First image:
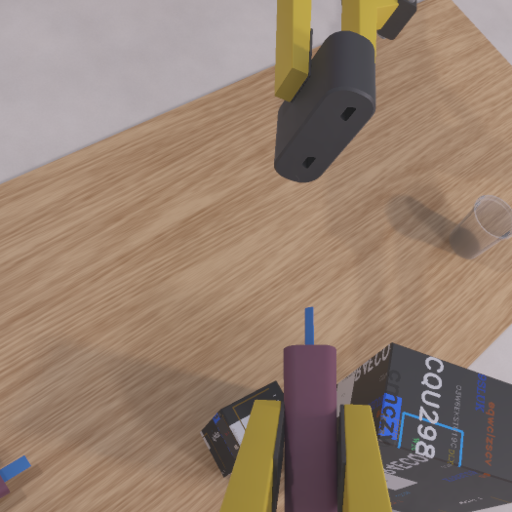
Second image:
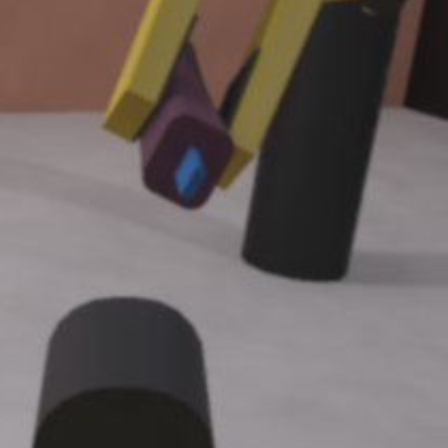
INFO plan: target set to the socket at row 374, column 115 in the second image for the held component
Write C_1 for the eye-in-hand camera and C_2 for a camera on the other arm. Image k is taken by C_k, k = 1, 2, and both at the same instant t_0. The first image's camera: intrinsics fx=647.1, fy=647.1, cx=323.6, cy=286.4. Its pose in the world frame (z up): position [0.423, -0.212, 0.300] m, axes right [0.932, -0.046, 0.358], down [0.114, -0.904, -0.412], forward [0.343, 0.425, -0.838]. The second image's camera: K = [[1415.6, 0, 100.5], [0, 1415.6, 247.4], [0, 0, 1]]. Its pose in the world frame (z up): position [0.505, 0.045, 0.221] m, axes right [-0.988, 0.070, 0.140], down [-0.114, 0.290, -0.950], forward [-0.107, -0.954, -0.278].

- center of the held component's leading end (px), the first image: (309, 311)
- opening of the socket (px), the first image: (347, 113)
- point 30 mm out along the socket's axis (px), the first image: (346, 198)
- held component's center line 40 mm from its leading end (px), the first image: (311, 494)
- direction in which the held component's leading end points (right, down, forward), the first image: [-0.02, -0.88, 0.48]
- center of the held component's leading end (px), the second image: (194, 183)
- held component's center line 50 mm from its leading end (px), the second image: (171, 104)
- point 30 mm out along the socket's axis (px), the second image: (118, 276)
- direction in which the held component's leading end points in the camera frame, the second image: [0.02, 0.33, -0.94]
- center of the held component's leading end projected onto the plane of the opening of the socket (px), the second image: (220, 360)
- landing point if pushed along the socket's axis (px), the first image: (317, 95)
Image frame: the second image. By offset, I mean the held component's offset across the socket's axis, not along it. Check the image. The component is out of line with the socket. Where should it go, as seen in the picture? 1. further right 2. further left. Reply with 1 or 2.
2
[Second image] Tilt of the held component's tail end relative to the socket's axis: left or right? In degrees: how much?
left, 2.3°
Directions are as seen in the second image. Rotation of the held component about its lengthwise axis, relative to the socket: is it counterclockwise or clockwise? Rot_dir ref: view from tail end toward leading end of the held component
counterclockwise
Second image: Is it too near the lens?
Yes
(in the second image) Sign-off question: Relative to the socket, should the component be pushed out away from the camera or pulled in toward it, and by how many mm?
Out away from the camera, 0.9 mm
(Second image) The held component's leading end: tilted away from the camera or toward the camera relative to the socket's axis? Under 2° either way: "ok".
ok
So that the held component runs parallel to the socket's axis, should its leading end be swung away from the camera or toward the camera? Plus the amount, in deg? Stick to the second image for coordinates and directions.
toward, 1.0°
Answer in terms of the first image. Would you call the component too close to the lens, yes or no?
Yes
